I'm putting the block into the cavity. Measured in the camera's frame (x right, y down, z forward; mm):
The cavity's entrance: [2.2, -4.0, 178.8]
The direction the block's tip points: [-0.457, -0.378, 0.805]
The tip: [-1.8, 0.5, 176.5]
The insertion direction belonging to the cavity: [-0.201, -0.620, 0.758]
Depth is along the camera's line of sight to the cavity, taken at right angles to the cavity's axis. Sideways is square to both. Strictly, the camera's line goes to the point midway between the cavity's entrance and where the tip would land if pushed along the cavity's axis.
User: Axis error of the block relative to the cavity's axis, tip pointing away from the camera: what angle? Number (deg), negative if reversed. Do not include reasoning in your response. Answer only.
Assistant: 9
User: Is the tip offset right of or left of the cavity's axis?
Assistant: left
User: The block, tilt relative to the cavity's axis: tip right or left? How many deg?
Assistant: 19° left
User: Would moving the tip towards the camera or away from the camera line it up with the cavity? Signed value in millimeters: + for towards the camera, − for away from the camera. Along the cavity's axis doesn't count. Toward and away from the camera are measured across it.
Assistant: 0.8
